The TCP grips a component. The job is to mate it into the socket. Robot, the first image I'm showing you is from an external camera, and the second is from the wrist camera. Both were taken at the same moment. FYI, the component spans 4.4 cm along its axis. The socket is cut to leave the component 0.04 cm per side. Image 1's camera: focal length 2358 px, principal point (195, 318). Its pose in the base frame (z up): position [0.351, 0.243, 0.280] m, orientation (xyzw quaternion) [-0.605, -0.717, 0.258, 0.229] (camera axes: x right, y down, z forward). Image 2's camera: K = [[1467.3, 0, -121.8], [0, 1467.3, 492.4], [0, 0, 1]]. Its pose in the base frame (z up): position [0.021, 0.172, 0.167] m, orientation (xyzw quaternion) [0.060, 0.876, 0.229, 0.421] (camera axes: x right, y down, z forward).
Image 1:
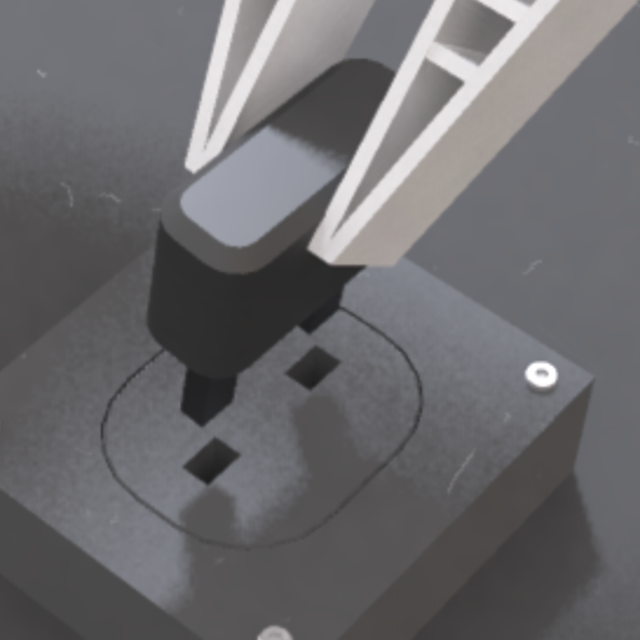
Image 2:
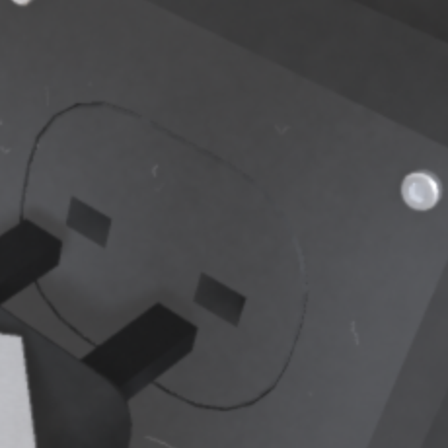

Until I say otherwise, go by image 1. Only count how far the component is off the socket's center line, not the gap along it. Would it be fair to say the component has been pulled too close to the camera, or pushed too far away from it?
pushed
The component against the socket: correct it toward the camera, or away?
toward the camera
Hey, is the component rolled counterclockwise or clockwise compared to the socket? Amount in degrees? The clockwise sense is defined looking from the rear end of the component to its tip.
Clockwise, 1°
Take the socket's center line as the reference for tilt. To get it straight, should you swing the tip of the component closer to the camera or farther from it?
closer
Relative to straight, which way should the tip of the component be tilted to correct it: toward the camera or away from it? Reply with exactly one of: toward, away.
toward
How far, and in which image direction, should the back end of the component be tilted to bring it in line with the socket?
5° to the left
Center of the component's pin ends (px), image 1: (260, 361)
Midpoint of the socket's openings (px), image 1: (263, 413)
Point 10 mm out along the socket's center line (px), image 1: (265, 368)
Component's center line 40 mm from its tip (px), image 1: (298, 173)
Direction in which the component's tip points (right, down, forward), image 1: [-0.09, 0.59, 0.80]
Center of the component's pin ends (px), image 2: (109, 281)
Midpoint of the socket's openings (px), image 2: (152, 259)
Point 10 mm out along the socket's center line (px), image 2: (104, 288)
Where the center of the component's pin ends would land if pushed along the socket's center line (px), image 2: (156, 253)
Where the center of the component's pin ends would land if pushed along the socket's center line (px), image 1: (257, 406)
